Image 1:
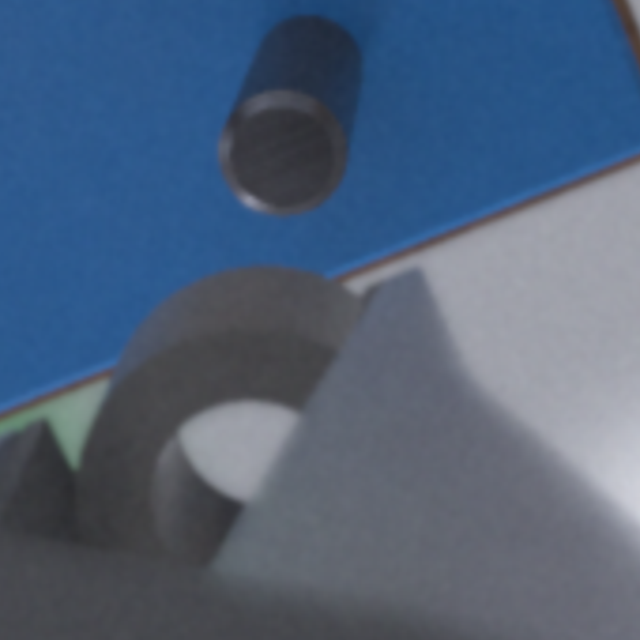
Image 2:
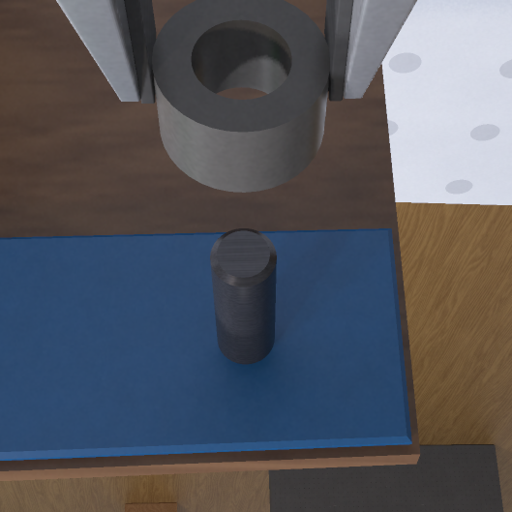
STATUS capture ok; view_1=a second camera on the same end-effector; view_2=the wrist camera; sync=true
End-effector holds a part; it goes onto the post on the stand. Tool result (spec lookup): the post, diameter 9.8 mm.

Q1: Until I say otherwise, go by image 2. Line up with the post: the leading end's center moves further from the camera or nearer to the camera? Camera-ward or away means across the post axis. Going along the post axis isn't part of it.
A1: Further

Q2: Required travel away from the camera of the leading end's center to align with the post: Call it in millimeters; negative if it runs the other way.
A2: +5.2
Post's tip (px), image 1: x=282, y=157
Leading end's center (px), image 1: x=269, y=418
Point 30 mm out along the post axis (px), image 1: x=244, y=282
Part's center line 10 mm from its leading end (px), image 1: x=253, y=486
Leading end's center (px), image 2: x=242, y=124
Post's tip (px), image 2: x=243, y=254
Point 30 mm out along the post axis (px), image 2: x=239, y=139
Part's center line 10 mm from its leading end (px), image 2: x=241, y=68
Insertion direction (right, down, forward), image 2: [-0.06, 0.46, 0.88]
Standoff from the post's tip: 40.8 mm
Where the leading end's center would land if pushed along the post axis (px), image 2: x=246, y=285
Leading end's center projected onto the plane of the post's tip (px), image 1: x=314, y=216

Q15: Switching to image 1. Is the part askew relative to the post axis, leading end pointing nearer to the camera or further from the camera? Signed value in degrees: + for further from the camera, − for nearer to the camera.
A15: +1.1

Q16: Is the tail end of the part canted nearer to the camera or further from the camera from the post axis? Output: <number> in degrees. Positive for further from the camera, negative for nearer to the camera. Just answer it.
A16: -1.1

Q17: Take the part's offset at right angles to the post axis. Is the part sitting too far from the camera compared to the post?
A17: Yes

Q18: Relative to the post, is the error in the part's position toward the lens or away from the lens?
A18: Away from the lens
